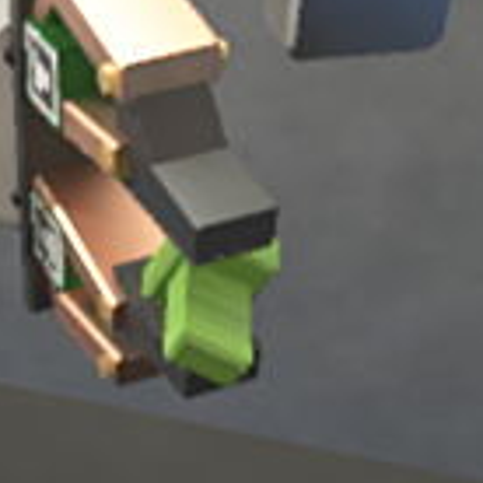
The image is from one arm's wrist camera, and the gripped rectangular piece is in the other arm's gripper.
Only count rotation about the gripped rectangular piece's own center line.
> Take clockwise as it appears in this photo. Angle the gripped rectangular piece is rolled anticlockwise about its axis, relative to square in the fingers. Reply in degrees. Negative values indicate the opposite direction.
-27
